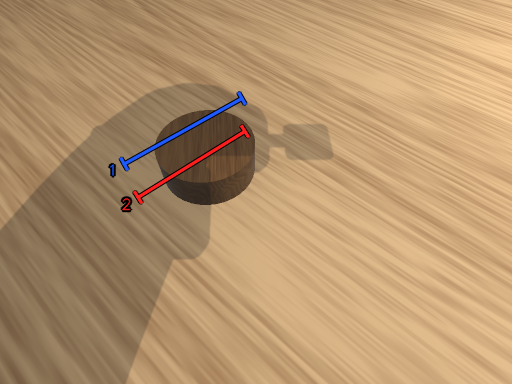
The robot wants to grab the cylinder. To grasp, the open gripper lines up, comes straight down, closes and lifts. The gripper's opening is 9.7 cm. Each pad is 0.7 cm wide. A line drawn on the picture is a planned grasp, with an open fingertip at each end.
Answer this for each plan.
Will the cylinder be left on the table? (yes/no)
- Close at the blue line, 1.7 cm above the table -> yes
